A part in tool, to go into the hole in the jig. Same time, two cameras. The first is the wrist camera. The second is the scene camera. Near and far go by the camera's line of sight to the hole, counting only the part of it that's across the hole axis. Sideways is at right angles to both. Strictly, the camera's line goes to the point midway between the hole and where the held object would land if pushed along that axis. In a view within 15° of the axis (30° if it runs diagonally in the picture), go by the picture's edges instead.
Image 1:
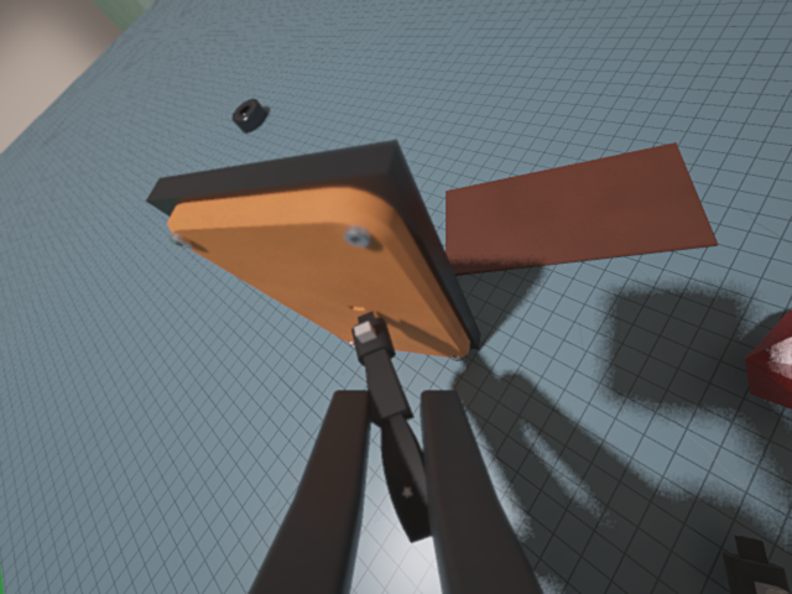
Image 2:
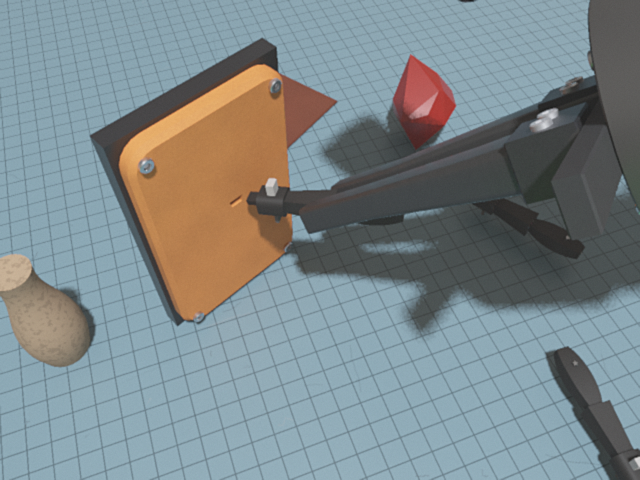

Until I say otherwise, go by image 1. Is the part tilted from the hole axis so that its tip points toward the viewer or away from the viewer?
away
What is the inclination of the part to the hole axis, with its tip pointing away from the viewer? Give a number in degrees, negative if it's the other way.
25
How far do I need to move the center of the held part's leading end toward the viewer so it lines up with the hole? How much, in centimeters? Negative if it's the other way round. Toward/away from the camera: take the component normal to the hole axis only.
-0.2
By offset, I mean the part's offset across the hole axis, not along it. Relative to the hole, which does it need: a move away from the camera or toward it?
away
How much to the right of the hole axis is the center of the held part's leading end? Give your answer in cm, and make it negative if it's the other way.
0.3
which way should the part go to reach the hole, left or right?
left
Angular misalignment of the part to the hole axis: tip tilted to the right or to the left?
left
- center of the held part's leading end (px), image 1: (366, 315)
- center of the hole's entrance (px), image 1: (356, 308)
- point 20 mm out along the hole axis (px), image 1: (339, 372)
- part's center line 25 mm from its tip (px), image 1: (386, 391)
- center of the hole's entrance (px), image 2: (236, 201)
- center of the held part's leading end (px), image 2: (248, 198)
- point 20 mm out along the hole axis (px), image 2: (273, 232)
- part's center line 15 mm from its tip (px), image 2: (288, 202)
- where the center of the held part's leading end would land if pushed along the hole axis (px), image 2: (245, 195)
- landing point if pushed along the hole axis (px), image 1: (368, 309)
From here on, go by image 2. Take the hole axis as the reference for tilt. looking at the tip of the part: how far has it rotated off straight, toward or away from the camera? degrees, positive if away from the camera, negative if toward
-8°
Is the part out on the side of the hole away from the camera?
Yes
